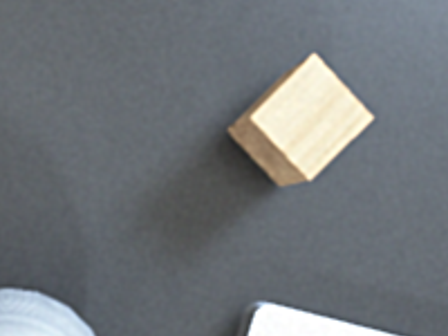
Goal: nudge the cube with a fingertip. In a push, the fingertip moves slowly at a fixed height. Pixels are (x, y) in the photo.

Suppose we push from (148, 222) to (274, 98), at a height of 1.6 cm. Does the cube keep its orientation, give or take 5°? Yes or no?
No
